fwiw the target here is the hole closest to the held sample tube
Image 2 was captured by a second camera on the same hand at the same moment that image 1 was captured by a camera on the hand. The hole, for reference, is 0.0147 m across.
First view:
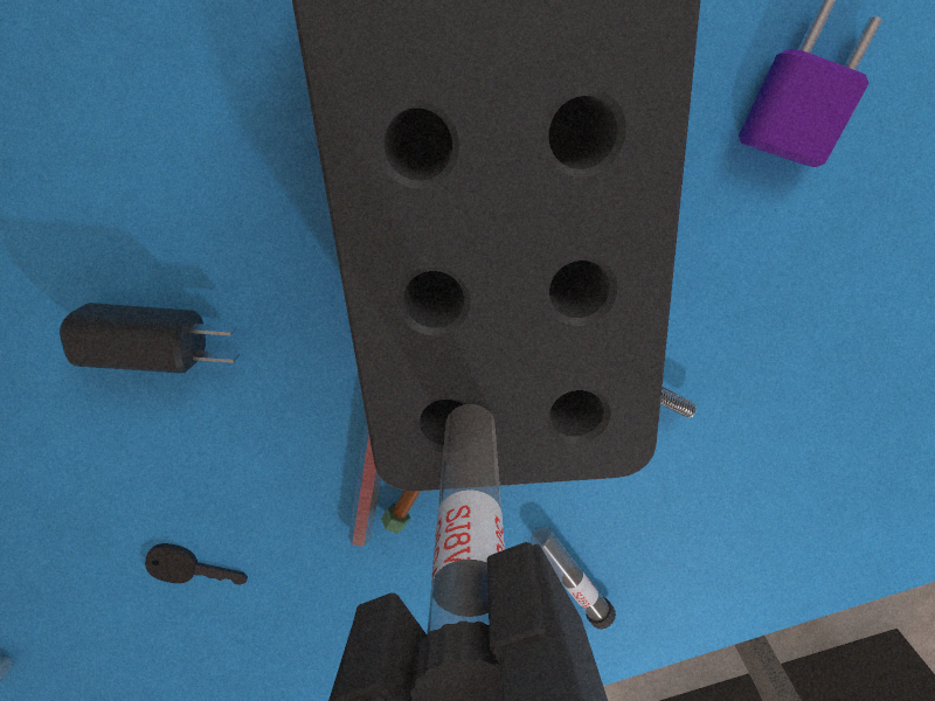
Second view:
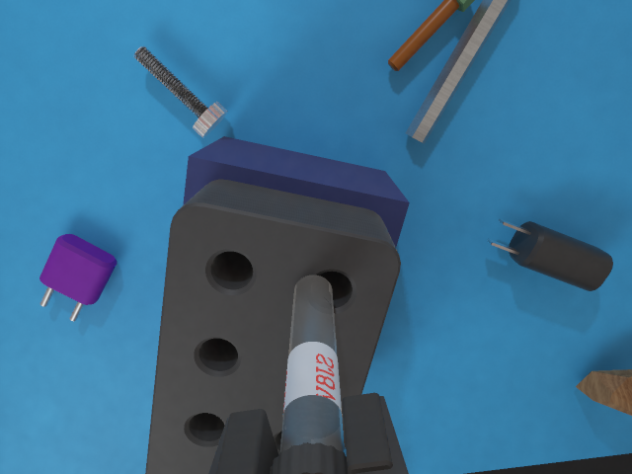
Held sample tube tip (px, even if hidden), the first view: (470, 423)
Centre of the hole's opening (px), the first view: (446, 425)
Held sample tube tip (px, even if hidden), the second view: (313, 290)
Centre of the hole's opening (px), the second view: (331, 292)
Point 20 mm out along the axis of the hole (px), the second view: (333, 323)
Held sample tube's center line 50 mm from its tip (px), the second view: (312, 399)
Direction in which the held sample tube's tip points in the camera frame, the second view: [0.00, -0.38, 0.92]
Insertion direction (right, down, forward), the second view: [0.01, -0.33, 0.94]
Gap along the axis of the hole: 0 mm
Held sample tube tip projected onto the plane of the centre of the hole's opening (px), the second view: (313, 289)
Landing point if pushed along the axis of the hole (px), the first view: (470, 422)

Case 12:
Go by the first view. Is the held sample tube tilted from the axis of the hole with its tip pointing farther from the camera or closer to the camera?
Farther

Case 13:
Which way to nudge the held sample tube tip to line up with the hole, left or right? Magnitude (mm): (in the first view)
Left, 6 mm

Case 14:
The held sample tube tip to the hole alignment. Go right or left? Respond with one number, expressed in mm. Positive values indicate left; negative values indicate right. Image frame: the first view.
+6

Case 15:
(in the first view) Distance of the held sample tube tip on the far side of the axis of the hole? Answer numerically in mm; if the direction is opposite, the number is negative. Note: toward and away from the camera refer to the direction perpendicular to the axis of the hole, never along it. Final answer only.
-1

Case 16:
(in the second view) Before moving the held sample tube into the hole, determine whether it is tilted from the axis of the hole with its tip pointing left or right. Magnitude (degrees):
0°
